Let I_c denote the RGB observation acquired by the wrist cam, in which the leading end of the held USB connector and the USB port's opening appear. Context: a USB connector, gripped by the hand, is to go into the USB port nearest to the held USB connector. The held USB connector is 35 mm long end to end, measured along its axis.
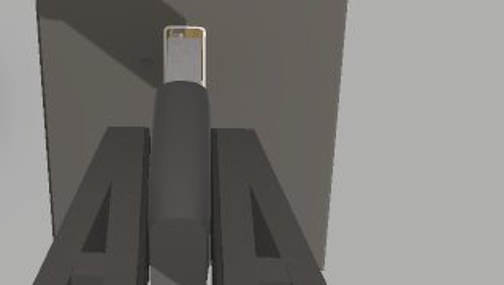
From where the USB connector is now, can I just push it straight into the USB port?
Yes. It's lined up and straight, so slide it straight in.
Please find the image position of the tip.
(184, 72)
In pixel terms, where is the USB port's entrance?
(184, 65)
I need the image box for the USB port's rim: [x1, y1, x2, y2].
[166, 27, 203, 101]
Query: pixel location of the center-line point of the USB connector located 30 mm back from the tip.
(178, 233)
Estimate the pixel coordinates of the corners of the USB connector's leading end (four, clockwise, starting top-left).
(167, 36), (201, 36), (200, 108), (167, 107)
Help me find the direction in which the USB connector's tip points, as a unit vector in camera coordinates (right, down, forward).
[0.11, -0.51, 0.85]
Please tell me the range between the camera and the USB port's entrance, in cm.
16.3 cm
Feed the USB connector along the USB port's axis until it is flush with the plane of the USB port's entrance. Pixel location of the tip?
(184, 65)
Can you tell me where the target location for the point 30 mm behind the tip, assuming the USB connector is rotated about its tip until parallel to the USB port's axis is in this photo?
(178, 233)
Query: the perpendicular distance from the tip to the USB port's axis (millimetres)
0.0 mm
